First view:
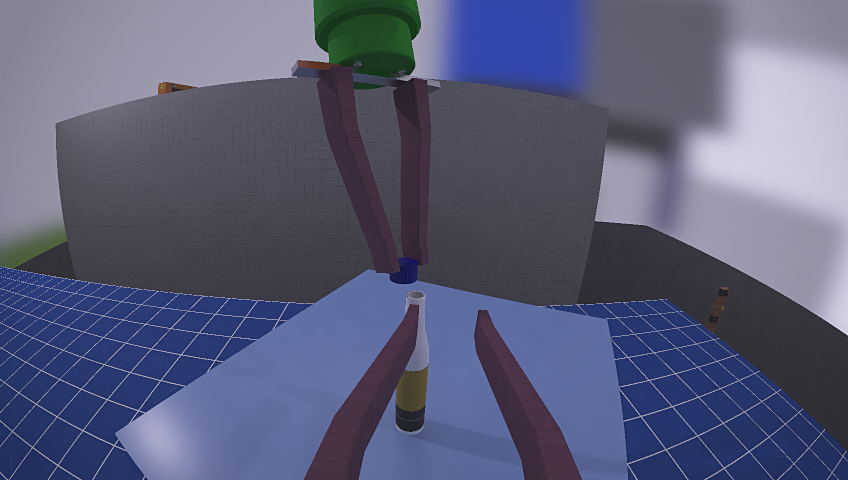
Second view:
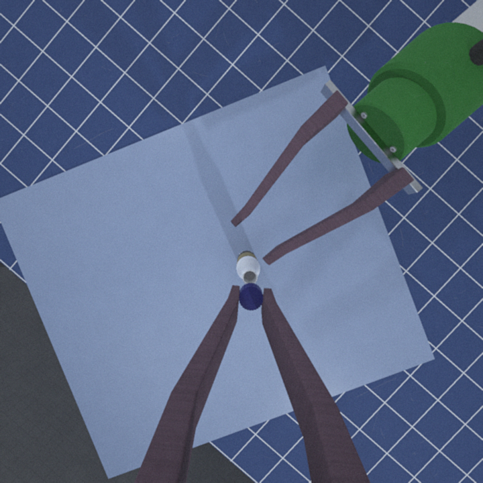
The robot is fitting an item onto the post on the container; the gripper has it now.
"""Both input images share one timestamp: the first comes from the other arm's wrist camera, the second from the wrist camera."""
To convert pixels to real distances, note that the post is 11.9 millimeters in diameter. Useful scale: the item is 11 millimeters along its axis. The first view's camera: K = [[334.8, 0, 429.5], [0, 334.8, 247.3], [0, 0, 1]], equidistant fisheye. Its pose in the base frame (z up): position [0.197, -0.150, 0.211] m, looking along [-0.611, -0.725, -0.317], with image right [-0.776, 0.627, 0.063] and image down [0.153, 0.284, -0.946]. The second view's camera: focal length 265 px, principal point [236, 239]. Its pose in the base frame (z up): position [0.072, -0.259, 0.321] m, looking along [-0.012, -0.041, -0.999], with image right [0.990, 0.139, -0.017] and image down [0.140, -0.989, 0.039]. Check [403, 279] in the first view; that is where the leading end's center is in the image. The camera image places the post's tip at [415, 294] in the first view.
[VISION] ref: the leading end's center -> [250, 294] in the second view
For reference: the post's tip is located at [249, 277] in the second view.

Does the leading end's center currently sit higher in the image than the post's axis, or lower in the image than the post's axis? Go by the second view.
lower
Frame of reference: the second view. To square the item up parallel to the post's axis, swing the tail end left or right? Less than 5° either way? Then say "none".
none
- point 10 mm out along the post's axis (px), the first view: [416, 279]
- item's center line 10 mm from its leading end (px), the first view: [403, 263]
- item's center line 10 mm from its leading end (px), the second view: [250, 298]
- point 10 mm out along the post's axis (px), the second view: [250, 279]
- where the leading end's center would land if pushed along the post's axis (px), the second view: [250, 291]
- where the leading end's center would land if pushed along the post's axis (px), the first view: [403, 288]
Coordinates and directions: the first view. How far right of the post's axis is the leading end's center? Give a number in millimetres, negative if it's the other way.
-8.2
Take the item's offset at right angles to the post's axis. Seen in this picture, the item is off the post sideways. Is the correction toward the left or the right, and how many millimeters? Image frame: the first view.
Toward the right, 8.2 mm
